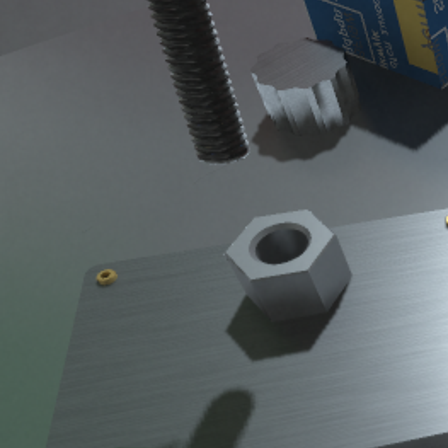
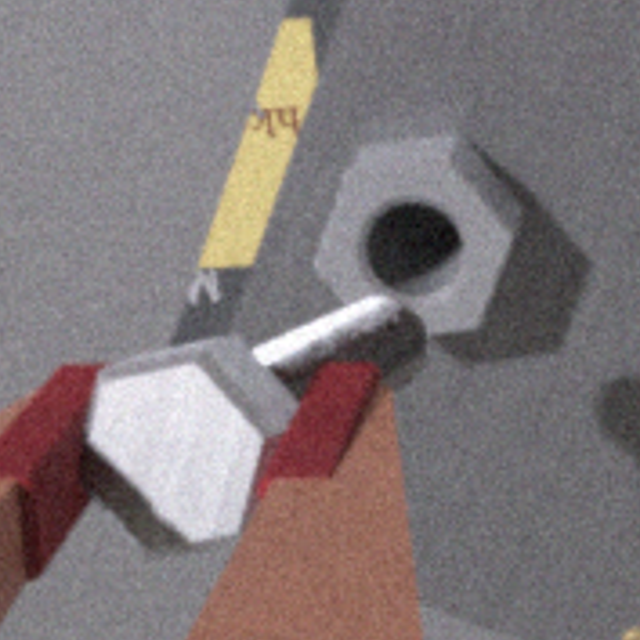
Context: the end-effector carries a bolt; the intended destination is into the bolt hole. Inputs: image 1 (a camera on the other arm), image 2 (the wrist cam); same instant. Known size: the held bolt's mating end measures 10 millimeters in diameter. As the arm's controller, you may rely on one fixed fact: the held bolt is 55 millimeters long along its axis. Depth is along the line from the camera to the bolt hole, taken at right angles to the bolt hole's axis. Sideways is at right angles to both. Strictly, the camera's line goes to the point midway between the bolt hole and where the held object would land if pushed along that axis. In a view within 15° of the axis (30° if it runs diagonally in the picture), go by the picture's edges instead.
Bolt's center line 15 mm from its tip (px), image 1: [202, 82]
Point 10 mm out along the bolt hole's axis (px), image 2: [403, 276]
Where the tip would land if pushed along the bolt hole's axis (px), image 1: [270, 247]
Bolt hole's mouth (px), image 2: [413, 252]
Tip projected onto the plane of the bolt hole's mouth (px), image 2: [413, 271]
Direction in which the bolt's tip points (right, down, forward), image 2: [0.19, -0.10, 0.98]
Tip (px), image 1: [224, 154]
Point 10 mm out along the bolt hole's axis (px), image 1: [264, 210]
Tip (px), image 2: [385, 342]
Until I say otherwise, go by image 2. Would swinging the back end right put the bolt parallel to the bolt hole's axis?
Yes
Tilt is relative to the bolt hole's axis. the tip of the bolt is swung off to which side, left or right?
right
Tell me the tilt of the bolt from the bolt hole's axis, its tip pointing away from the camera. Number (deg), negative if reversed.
4.2
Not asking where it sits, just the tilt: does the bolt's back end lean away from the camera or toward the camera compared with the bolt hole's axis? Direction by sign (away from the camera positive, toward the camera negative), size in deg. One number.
-4.2
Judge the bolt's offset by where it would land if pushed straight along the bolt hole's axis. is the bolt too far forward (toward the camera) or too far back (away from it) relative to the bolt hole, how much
too far back, 2 mm
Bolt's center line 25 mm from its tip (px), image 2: [303, 386]
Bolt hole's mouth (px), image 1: [280, 243]
